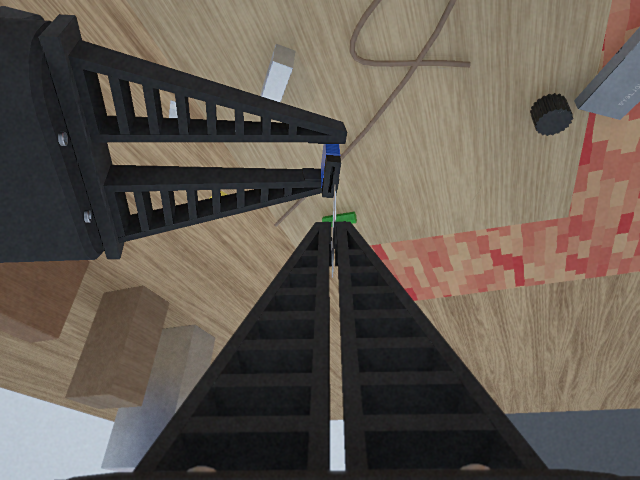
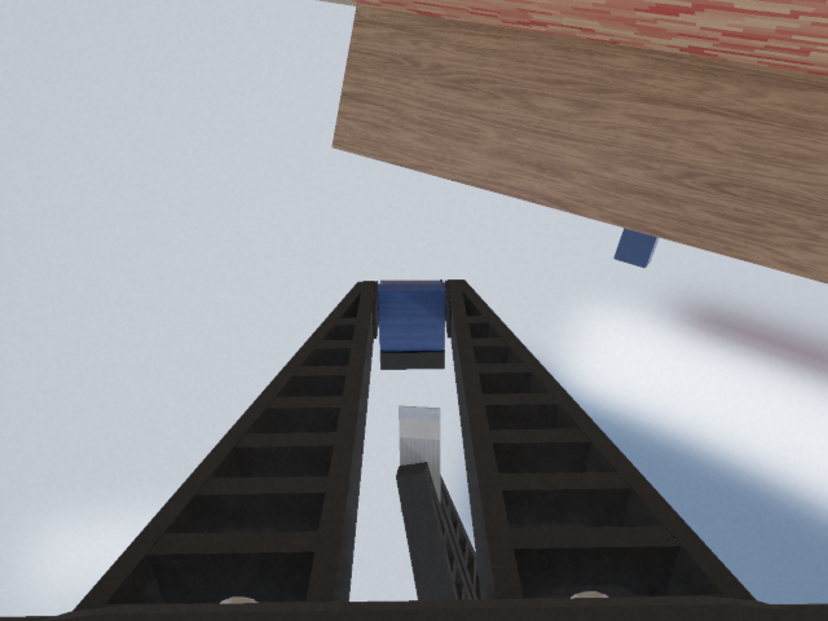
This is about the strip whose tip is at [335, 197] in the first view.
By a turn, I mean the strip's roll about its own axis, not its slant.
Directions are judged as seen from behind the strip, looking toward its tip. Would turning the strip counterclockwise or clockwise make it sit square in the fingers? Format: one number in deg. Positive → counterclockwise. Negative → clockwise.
0

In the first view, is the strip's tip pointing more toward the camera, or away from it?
away

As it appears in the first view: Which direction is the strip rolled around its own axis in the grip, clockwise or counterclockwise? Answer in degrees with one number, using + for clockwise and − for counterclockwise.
0
